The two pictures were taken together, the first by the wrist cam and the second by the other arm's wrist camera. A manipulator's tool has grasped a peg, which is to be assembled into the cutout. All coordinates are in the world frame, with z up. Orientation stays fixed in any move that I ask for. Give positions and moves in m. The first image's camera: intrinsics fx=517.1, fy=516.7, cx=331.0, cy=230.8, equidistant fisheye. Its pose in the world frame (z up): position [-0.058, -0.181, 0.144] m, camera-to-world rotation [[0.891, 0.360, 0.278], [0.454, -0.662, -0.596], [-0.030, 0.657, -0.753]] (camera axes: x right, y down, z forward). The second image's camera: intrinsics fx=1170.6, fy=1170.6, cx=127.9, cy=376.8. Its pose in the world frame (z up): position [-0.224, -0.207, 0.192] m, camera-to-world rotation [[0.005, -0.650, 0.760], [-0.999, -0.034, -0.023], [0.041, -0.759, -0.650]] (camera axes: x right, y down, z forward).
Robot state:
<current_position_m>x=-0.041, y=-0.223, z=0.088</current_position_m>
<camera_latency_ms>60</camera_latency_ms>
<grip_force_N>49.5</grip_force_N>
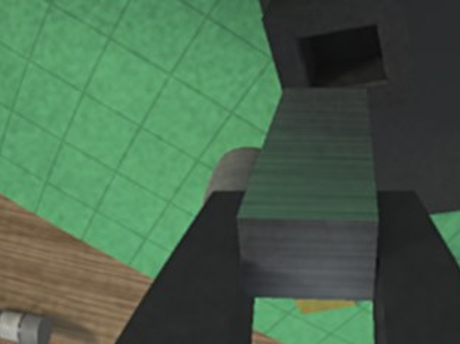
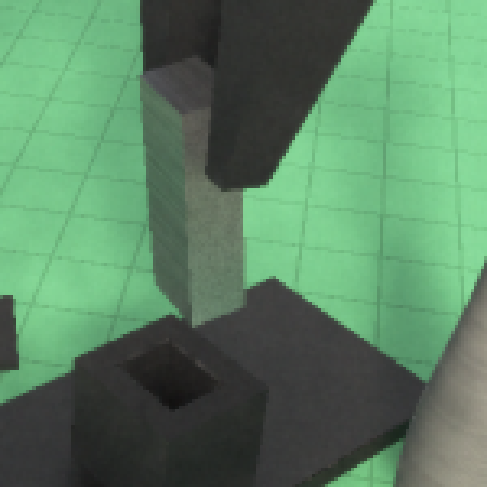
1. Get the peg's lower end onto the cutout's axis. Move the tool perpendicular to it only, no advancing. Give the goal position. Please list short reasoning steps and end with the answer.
Now at x=-0.041, y=-0.223, z=0.088
Move by x=0.002, y=0.004, z=0.000
x: -0.041 + 0.002 = -0.039
y: -0.223 + 0.004 = -0.219
z: 0.088 + 0.000 = 0.088
Answer: x=-0.039, y=-0.219, z=0.088

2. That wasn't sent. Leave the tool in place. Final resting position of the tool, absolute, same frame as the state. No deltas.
x=-0.041, y=-0.223, z=0.088

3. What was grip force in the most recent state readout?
49.5 N
